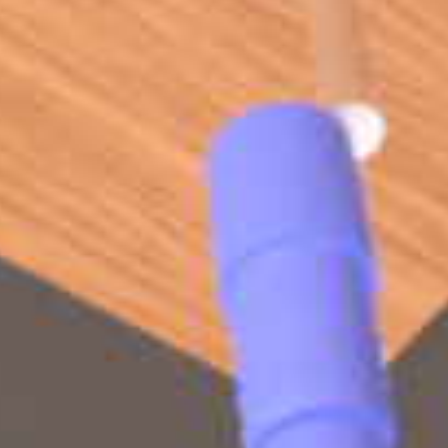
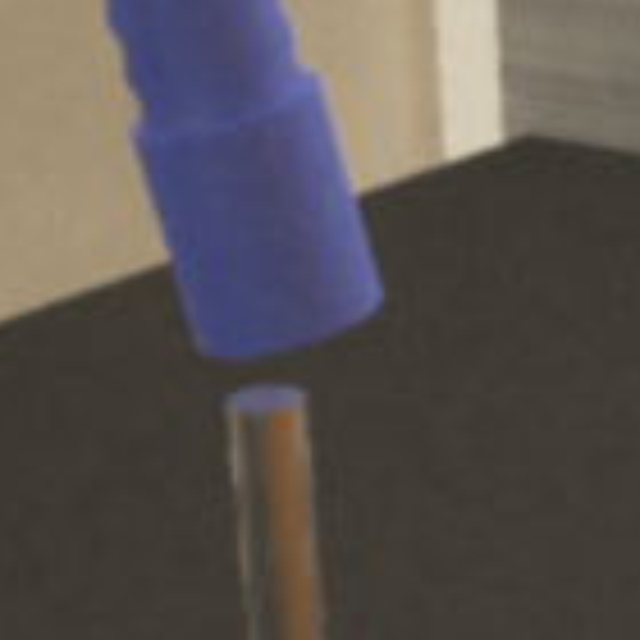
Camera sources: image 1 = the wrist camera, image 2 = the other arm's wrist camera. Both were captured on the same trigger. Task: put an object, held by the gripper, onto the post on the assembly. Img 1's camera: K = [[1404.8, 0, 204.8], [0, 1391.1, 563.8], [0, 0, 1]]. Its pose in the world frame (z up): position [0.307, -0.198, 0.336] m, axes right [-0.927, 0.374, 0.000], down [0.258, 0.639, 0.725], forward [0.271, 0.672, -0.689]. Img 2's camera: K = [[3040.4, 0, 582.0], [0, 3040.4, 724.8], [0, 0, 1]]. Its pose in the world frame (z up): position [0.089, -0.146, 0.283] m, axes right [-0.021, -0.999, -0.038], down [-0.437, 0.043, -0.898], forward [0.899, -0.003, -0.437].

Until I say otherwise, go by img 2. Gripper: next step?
Tilt the object's tail end 12° right, pivoting on its leading end. Shift the object 2.5 mm left and 7.4 mm towards the camera. Then guide it straight on.
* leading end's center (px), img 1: [279, 161]
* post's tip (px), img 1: [352, 132]
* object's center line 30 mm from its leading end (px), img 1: [311, 382]
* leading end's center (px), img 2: [290, 323]
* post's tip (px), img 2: [266, 399]
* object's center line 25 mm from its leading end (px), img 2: [201, 28]
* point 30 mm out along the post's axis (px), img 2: [233, 26]
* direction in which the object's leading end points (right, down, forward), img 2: [0.24, 0.87, 0.42]
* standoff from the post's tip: 3.7 mm
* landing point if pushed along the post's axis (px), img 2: [294, 366]
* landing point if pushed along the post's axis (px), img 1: [278, 142]
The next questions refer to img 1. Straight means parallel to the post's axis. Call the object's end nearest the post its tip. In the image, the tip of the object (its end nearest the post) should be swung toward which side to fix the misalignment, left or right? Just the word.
right
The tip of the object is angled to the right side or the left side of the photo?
It is angled to the left side.
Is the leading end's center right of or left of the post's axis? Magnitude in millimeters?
left, 7.9 mm
